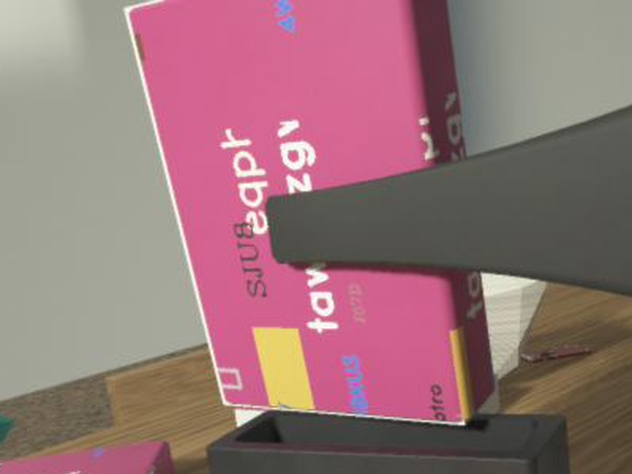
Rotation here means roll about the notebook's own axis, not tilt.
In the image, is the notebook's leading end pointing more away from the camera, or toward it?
away

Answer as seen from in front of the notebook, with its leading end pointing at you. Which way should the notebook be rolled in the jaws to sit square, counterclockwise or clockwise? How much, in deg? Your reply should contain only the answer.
0°
